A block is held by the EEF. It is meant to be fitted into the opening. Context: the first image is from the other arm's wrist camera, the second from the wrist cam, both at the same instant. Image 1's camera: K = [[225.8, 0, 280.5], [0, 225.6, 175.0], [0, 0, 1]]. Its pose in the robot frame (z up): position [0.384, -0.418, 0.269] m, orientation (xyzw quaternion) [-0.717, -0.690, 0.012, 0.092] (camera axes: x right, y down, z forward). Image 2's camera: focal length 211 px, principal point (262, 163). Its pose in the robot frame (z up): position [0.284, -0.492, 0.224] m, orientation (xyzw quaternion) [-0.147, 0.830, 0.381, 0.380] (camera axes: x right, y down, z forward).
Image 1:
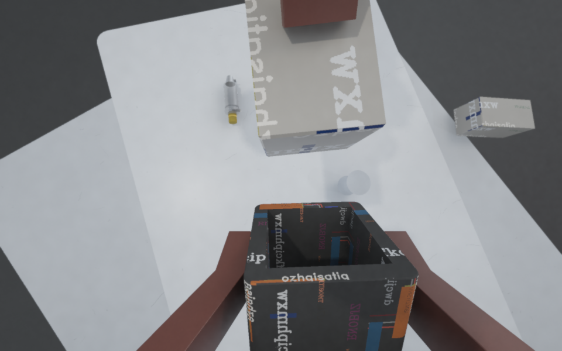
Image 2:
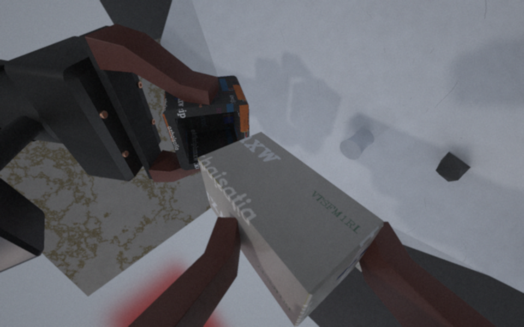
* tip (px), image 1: (313, 145)
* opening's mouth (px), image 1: (317, 230)
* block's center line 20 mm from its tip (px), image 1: (307, 96)
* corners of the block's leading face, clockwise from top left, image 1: (261, 139), (382, 127), (346, 148), (268, 156)
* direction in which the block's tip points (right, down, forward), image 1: [0.10, 0.99, -0.06]
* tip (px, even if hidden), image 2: (234, 169)
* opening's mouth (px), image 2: (212, 139)
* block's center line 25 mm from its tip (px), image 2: (258, 194)
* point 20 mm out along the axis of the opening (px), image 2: (215, 158)
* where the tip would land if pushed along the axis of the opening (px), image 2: (226, 136)
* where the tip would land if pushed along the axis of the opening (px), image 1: (311, 218)
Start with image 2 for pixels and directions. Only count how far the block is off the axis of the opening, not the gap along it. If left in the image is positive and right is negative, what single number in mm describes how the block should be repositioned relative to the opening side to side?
+9.7 mm
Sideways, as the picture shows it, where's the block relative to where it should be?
Too far right
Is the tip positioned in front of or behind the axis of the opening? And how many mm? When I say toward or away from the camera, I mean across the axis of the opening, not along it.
0.5 mm in front
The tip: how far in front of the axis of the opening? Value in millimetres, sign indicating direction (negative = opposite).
0.5
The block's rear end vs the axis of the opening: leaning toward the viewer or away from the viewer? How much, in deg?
4° toward
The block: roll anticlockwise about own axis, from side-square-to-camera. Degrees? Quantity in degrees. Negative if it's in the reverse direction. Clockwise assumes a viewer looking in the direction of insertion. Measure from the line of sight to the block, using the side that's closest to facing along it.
-26
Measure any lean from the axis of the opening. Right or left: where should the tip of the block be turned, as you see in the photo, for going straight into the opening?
right
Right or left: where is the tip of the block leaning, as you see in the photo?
left
